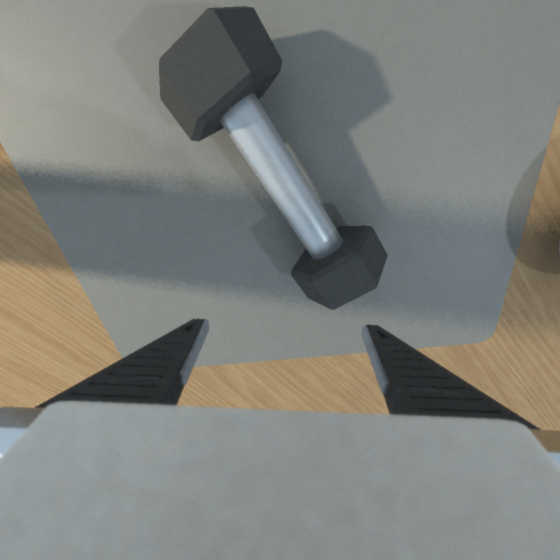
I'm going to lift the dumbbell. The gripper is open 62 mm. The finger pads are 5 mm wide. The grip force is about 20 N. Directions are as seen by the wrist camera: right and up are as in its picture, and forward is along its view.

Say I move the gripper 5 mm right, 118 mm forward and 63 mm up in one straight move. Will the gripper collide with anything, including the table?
Yes
